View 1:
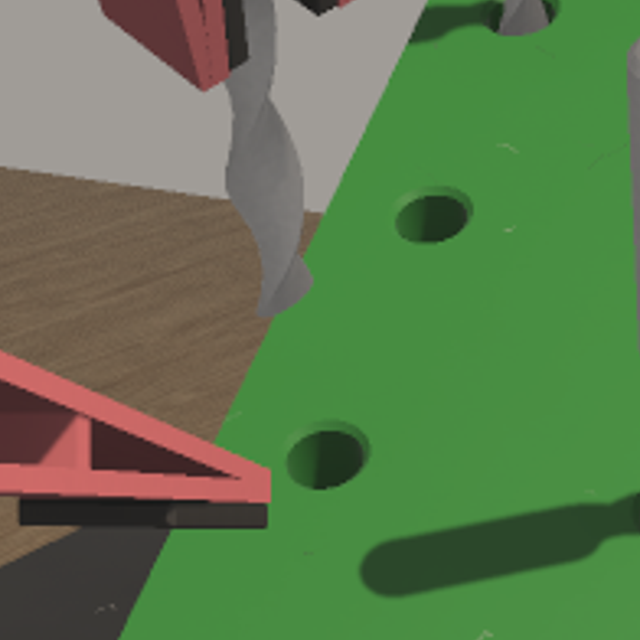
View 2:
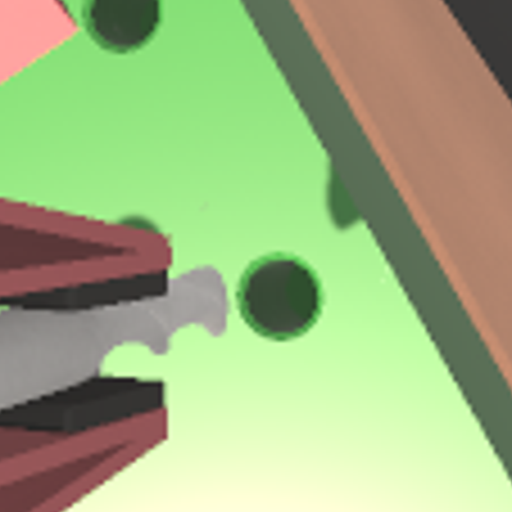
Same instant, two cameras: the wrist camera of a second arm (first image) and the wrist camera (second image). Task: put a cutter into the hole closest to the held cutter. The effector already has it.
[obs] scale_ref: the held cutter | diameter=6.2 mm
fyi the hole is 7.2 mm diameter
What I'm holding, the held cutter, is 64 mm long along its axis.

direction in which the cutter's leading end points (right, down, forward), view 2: [0.38, -0.02, 0.92]
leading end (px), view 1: (285, 296)
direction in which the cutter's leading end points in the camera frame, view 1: [0.20, 0.64, 0.74]
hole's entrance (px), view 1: (323, 454)
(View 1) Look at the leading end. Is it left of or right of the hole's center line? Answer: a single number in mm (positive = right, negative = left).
-0.2
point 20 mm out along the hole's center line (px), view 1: (287, 296)
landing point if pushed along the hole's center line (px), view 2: (275, 291)
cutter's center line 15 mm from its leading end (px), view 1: (258, 153)
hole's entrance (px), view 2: (279, 296)
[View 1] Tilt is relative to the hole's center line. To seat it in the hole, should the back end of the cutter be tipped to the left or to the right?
left
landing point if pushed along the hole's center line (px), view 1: (322, 460)
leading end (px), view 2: (212, 300)
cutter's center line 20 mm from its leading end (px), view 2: (136, 321)
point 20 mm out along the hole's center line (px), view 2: (219, 306)
